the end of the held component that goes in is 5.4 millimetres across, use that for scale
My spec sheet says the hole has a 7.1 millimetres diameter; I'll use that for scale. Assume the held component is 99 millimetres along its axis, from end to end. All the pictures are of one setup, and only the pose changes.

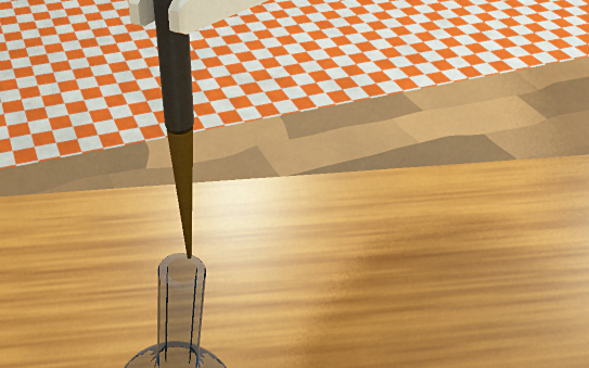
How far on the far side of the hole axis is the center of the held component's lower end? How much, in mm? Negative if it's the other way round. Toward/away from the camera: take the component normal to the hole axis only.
3.6
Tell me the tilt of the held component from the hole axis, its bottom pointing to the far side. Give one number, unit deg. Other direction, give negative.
-2.5
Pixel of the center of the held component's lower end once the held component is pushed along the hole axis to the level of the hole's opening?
(189, 258)
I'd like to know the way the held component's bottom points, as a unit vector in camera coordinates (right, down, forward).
[0.08, 0.76, 0.65]

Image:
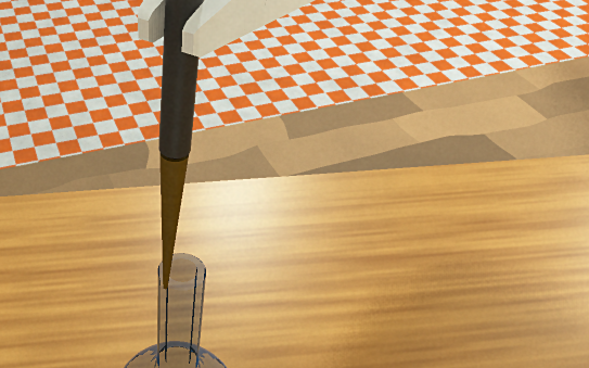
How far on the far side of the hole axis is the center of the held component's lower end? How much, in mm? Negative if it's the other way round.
-7.3
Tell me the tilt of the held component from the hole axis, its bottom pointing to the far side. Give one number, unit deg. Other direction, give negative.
-2.5
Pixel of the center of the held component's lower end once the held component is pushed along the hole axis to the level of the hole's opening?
(165, 294)
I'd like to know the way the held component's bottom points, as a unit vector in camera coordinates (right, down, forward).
[-0.04, 0.76, 0.65]

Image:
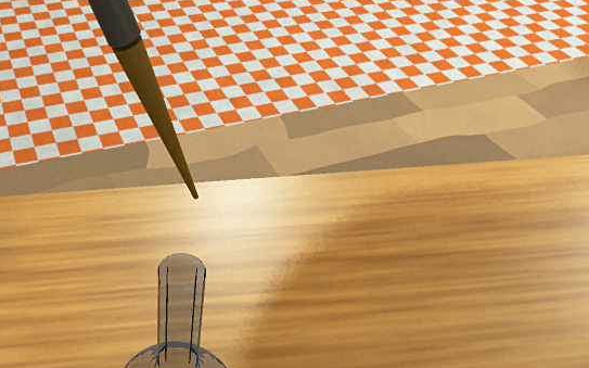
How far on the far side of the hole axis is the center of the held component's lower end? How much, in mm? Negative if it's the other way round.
-1.0
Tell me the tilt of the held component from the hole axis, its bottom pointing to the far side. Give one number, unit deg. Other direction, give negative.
0.1
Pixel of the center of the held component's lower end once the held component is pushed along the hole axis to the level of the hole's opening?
(191, 274)
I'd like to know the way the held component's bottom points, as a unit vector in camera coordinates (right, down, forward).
[0.35, 0.70, 0.62]

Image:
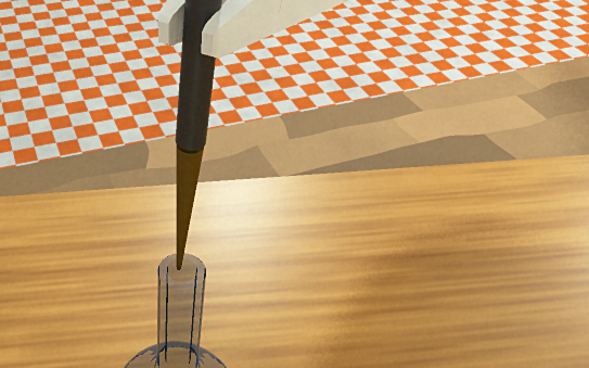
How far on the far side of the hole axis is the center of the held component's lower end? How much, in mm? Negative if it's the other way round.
-0.2
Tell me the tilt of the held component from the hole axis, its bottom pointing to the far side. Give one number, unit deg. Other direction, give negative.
0.9
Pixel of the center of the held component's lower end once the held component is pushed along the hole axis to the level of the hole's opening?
(178, 270)
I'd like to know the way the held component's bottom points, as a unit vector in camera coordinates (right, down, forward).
[-0.04, 0.72, 0.70]

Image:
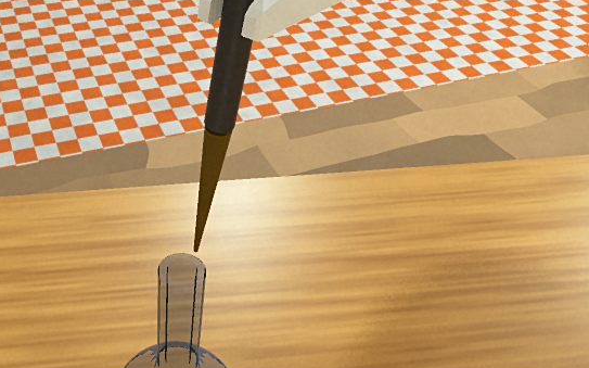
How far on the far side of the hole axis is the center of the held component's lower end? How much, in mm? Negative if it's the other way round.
2.5
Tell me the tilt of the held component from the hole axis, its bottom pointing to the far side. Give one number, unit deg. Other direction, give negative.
2.8
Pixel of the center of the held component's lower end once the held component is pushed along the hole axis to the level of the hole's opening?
(194, 262)
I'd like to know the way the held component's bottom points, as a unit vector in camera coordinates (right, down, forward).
[-0.08, 0.69, 0.72]

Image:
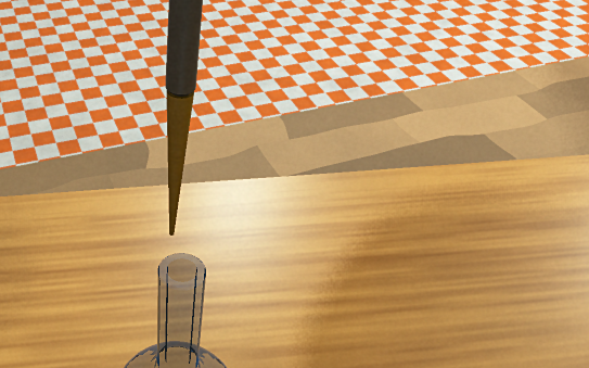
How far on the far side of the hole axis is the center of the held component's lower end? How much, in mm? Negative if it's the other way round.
3.9
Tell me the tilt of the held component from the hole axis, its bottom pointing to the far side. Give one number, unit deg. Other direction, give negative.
-4.0
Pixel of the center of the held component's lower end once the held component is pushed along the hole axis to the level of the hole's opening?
(171, 256)
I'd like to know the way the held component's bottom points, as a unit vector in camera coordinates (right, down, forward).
[-0.03, 0.77, 0.63]
